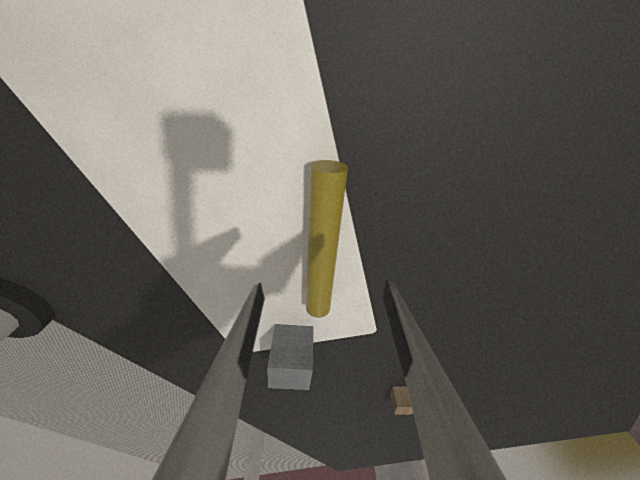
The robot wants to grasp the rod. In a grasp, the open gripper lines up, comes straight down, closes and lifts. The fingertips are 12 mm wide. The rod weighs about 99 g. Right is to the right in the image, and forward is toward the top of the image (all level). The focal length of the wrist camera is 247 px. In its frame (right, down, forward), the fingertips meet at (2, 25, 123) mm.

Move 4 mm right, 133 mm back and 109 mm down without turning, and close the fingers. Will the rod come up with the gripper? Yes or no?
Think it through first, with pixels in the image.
Open fingertips: (299, 298) and (350, 298)
Their height above the table: 8 mm
Way in: clear.
The fingers overlap it by 21 mm from their tips.
Width at the pads: 28 mm
Once gripped, the pads press on it head-on.
Weight: about 99 g
Center of mass: (322, 251), 76 mm horizontally from the middle of where it's gripped
The pads can hold that.
Answer: Yes

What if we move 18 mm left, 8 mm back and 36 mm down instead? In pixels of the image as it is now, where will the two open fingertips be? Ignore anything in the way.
(247, 256) and (341, 255)
